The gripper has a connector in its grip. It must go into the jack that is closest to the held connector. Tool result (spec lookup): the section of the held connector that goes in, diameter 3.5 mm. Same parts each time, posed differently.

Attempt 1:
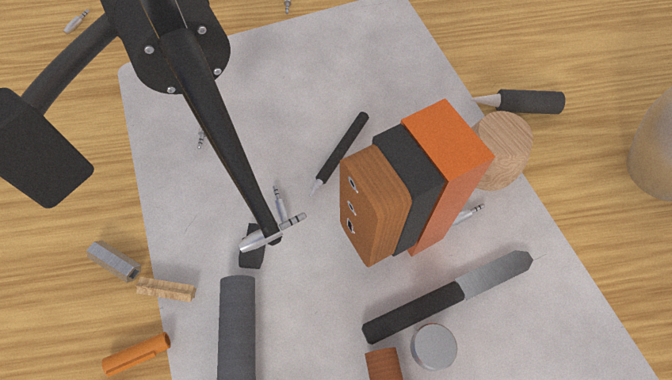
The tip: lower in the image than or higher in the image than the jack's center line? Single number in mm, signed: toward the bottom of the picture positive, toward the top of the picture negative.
3.3

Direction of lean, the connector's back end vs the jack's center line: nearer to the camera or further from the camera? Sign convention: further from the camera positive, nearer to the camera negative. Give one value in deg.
0

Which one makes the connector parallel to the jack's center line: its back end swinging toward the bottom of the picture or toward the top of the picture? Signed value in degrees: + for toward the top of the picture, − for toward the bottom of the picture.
0

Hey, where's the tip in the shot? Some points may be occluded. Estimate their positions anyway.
[305, 214]

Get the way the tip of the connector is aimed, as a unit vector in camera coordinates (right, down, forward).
[0.87, -0.44, 0.22]

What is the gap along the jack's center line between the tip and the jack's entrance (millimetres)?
29.0 mm

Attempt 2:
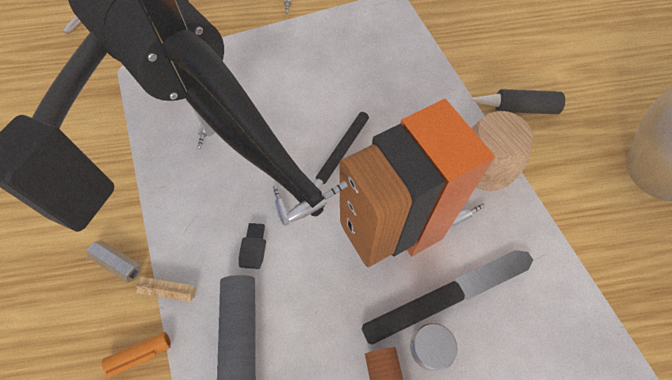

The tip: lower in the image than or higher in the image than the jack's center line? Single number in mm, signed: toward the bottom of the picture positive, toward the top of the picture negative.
-1.3

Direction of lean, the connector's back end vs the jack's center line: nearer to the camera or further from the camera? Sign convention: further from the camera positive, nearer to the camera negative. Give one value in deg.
8

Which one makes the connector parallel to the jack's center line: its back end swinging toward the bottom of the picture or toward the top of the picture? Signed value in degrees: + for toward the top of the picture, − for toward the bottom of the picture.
4

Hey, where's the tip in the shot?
[347, 183]

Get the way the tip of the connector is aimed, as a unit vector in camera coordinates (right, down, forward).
[0.85, -0.51, 0.08]

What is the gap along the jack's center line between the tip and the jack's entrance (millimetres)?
2.3 mm

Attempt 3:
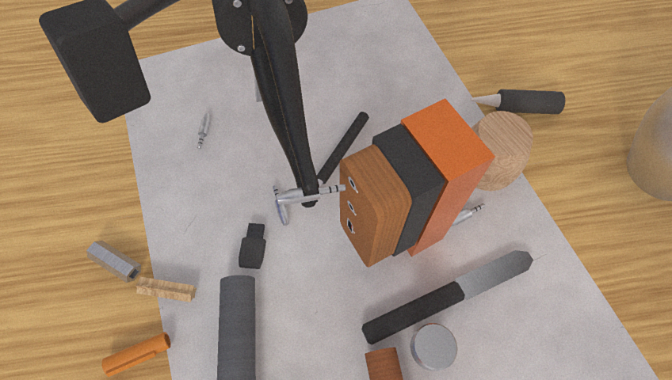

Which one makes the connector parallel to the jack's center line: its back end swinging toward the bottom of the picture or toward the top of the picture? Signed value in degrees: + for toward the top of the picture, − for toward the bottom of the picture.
-16

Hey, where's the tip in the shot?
[345, 187]

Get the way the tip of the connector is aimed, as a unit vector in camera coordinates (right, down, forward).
[0.96, -0.17, 0.24]

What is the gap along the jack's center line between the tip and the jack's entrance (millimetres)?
4.5 mm

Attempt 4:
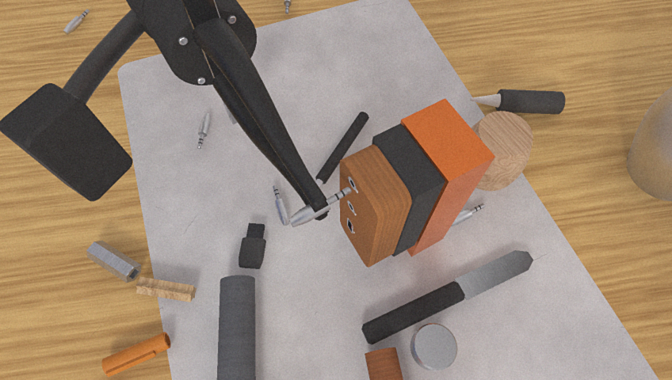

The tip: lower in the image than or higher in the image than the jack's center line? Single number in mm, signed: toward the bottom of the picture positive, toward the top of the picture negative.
2.1

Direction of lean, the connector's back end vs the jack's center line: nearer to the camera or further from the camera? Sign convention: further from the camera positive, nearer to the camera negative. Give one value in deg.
0

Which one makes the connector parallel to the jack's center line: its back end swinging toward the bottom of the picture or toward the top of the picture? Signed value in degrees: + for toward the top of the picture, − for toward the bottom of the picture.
3

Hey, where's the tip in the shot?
[350, 189]

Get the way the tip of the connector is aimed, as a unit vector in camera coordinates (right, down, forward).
[0.85, -0.48, 0.23]

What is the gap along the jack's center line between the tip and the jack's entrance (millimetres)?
2.5 mm

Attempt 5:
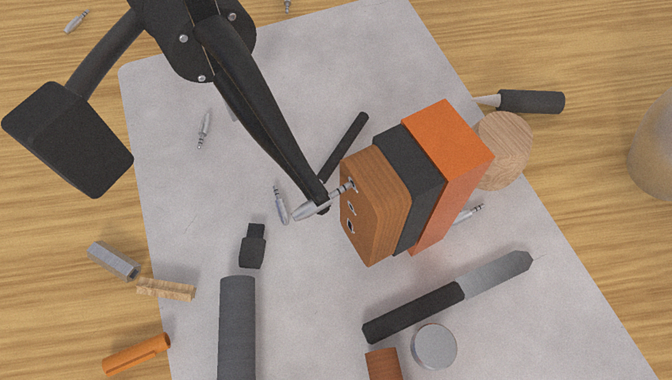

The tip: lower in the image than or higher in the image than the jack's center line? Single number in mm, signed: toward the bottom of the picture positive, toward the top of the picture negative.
-0.1

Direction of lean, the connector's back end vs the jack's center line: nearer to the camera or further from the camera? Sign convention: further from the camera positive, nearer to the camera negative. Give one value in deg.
-1

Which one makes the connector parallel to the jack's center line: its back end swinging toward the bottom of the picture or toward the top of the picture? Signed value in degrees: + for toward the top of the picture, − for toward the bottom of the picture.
3

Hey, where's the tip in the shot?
[351, 183]

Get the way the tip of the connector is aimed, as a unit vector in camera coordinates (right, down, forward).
[0.84, -0.49, 0.23]

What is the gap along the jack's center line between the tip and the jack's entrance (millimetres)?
0.2 mm

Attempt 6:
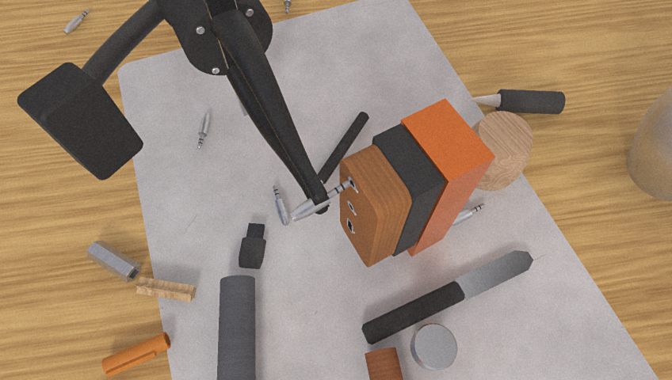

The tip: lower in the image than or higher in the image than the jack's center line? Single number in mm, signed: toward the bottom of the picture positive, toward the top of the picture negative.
-1.0

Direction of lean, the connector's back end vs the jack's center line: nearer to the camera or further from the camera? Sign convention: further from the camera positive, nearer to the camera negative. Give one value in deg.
4

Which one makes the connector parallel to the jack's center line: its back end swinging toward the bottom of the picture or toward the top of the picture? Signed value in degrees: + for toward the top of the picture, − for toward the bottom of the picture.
4

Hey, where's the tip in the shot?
[350, 182]

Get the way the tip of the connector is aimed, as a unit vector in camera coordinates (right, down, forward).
[0.85, -0.51, 0.16]

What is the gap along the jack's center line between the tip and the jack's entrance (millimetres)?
0.6 mm

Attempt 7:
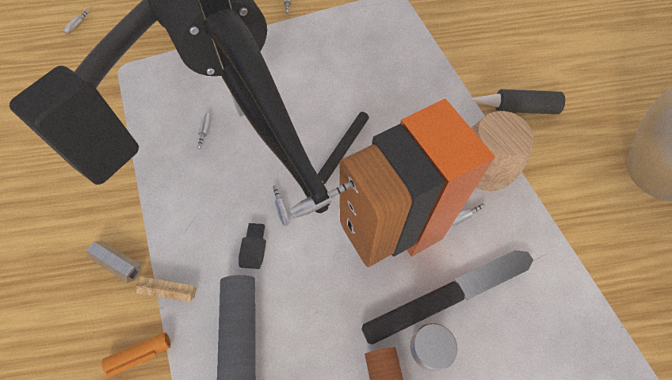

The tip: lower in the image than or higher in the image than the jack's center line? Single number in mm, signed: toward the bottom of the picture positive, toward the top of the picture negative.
0.0

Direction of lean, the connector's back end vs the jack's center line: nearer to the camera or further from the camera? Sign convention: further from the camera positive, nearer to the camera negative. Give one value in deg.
0

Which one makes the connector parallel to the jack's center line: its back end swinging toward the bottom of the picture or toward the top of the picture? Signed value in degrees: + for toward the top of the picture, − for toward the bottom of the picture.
0

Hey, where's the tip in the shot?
[352, 183]

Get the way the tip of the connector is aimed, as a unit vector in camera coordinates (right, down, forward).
[0.87, -0.44, 0.22]

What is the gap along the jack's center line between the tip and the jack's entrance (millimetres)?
0.2 mm

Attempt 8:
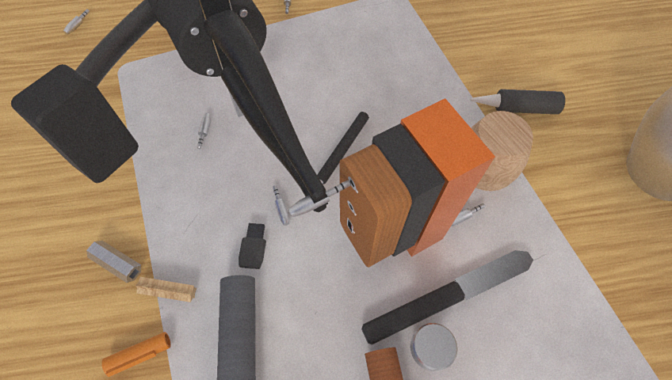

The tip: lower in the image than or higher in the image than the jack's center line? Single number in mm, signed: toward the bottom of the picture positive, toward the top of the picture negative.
-1.0

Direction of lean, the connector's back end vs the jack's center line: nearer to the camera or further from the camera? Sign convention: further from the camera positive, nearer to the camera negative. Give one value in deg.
1

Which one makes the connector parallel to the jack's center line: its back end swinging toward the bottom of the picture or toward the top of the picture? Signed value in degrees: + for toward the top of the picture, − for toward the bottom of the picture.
0

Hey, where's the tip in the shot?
[349, 182]

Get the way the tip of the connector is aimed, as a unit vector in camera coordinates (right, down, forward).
[0.87, -0.45, 0.20]

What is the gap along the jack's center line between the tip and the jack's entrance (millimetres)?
0.2 mm
